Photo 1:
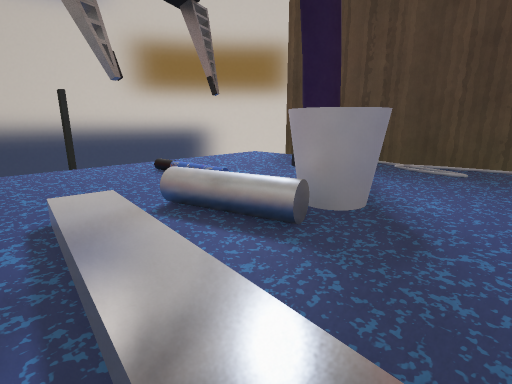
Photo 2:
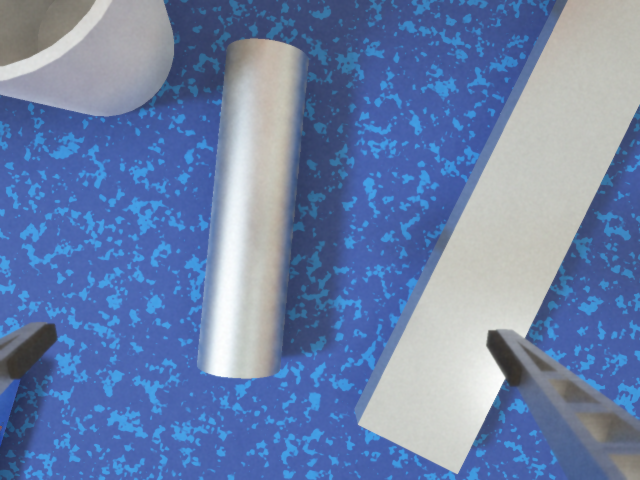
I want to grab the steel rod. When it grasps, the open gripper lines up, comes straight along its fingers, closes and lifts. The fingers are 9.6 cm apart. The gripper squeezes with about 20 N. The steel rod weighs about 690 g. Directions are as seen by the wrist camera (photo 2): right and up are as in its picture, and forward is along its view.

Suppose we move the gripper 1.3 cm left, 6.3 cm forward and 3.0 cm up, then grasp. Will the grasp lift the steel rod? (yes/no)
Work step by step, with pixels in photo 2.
Open fingertips: [116, 212] and [390, 216]
Their height above the table: 2.9 cm
Way in: clear.
The fingers overlap it by 0.3 cm from their tips.
They meet a corner or a slope.
That's too steep for friction to hold.
Answer: no

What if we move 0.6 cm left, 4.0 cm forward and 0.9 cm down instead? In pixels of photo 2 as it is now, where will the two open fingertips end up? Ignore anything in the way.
[108, 334] and [423, 339]

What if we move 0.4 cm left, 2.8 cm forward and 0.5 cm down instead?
[95, 328] and [437, 333]
